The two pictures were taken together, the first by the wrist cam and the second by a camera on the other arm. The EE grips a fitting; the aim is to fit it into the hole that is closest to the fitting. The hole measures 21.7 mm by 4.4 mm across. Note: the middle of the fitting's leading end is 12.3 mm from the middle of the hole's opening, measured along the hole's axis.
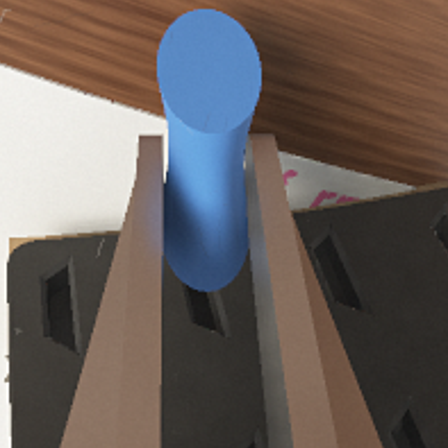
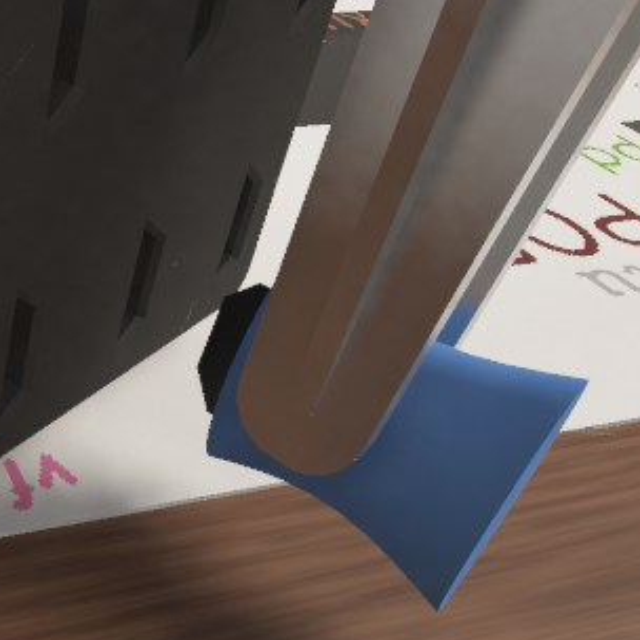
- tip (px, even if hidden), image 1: (203, 244)
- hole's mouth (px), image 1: (201, 289)
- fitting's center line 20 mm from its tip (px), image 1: (205, 158)
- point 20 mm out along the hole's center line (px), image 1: (203, 213)
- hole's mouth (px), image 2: (142, 286)
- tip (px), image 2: (214, 330)
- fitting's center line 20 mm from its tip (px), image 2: (353, 411)
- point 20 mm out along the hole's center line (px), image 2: (265, 359)
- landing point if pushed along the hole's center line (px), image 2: (141, 287)
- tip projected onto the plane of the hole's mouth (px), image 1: (201, 289)
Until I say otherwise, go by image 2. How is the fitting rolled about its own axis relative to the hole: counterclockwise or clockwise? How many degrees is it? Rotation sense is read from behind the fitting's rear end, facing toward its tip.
9 deg clockwise
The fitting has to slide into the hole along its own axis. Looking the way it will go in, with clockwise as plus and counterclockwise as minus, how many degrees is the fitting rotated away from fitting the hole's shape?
+9°
